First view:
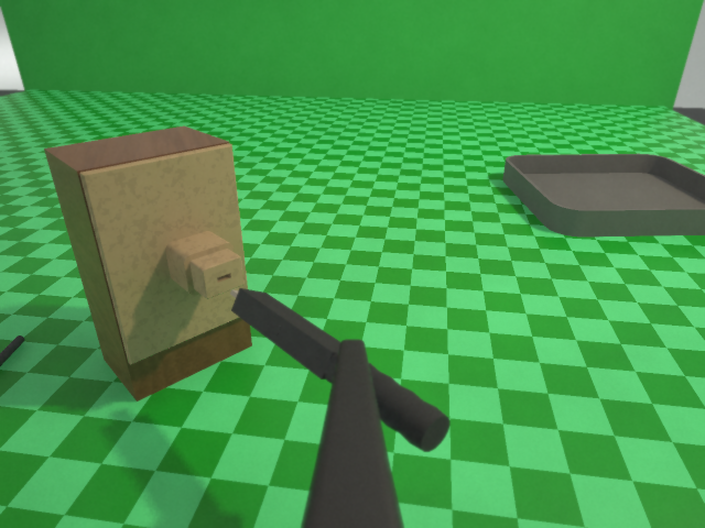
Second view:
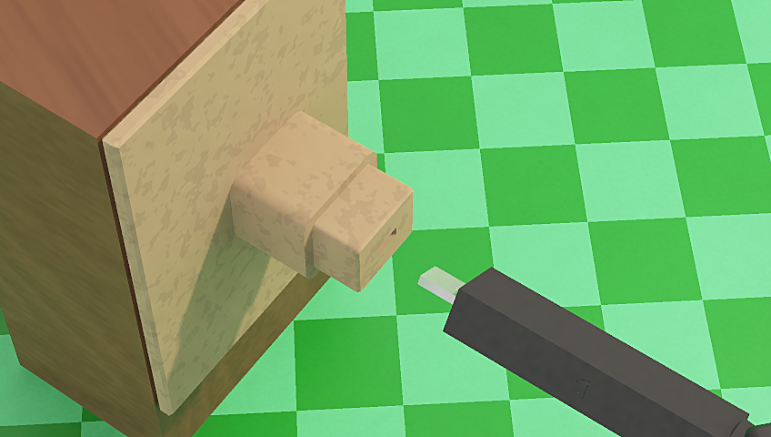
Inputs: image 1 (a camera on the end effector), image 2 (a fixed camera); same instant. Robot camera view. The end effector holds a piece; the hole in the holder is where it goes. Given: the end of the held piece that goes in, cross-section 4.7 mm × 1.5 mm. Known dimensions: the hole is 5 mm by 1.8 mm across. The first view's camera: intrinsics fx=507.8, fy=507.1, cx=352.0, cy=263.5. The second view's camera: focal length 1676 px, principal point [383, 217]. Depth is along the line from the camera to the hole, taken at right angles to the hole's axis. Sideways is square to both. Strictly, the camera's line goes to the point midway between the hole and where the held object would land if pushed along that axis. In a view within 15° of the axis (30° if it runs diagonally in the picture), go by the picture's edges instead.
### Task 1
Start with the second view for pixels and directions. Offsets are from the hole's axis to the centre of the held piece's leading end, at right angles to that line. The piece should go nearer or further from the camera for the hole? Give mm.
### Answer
Nearer, 2.2 mm.
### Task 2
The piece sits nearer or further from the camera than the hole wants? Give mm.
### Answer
Further, 2.2 mm.
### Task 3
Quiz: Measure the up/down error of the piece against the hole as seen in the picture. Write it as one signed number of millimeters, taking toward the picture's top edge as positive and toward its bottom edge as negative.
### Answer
-1.3 mm
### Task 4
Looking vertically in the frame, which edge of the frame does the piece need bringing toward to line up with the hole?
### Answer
The top edge
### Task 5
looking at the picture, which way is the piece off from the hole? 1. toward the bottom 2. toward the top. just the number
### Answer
1
